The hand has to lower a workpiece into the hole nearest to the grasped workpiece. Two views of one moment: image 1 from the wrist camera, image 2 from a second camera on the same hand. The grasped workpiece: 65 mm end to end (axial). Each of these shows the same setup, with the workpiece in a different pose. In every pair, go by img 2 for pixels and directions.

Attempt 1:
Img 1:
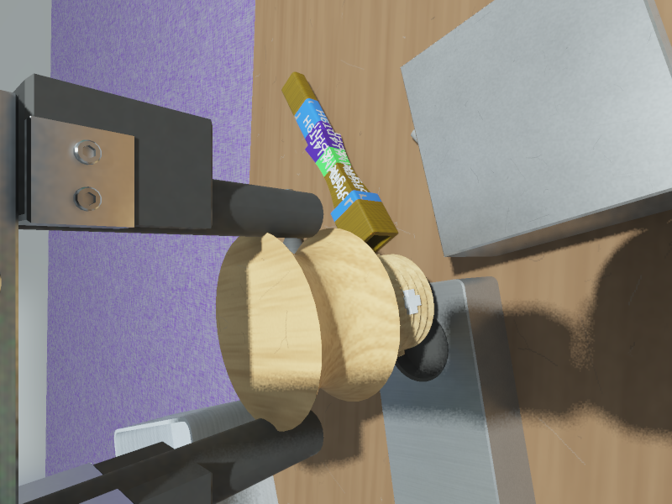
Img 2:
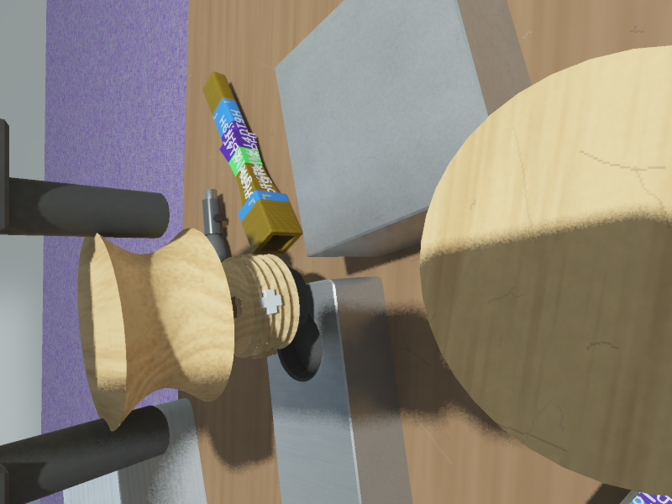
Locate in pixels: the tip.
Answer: (291, 298)

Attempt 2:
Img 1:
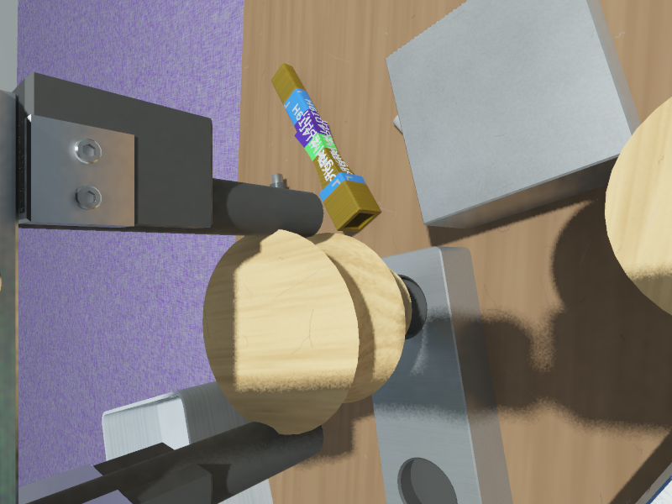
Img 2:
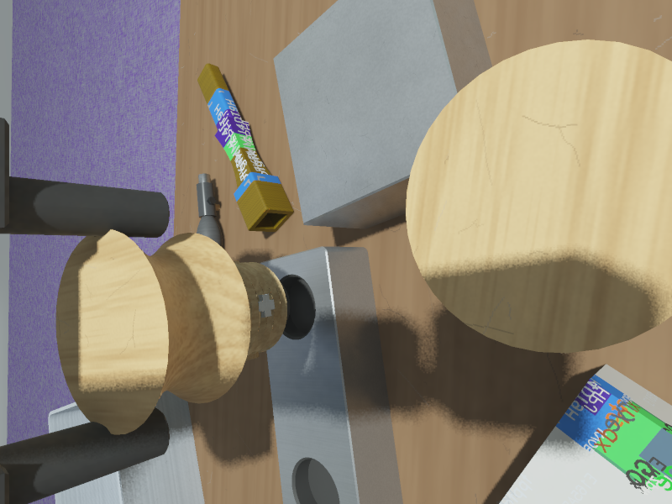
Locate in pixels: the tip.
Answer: (267, 304)

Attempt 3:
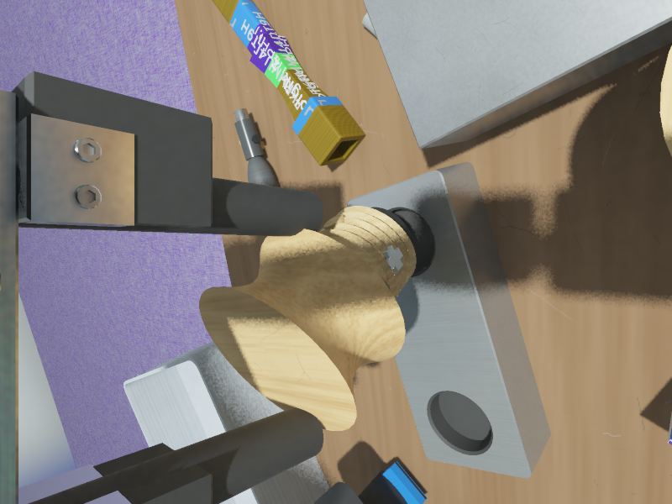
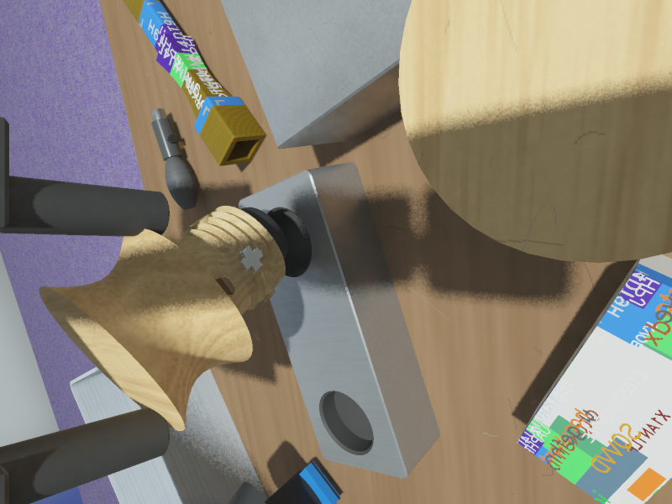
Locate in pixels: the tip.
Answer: (262, 233)

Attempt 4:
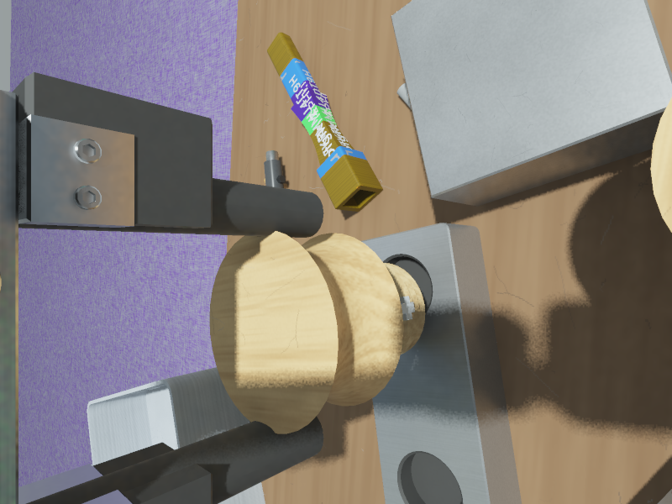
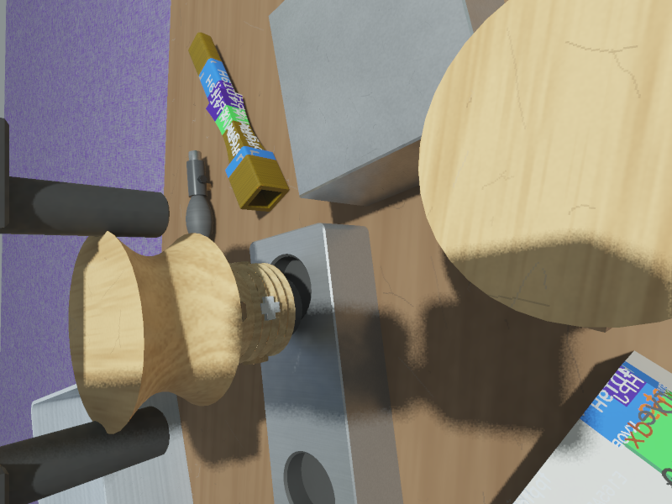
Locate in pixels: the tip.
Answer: (281, 307)

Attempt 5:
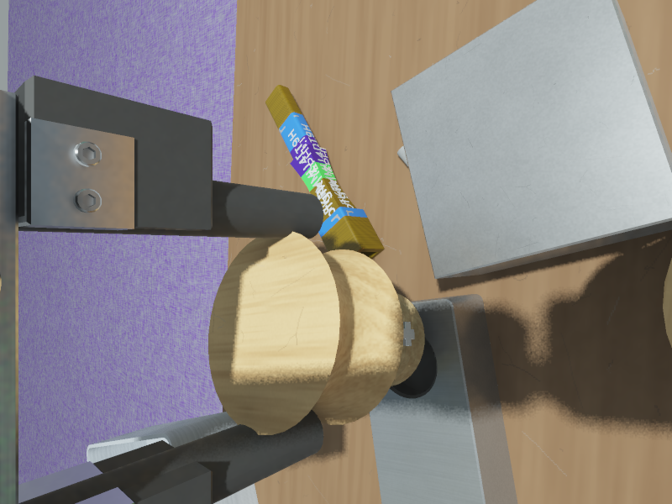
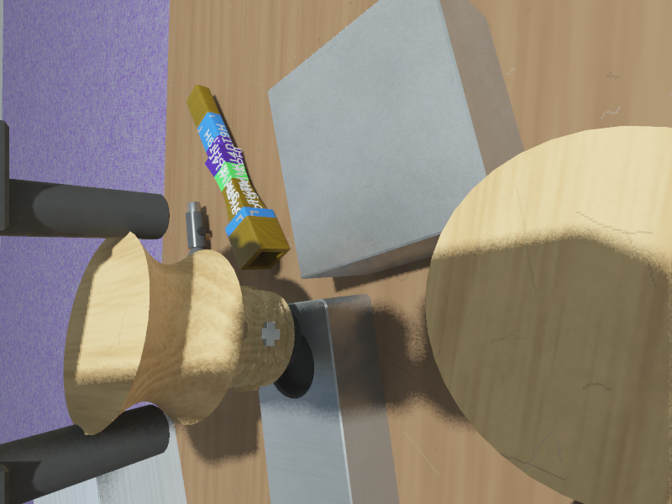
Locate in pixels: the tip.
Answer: (280, 339)
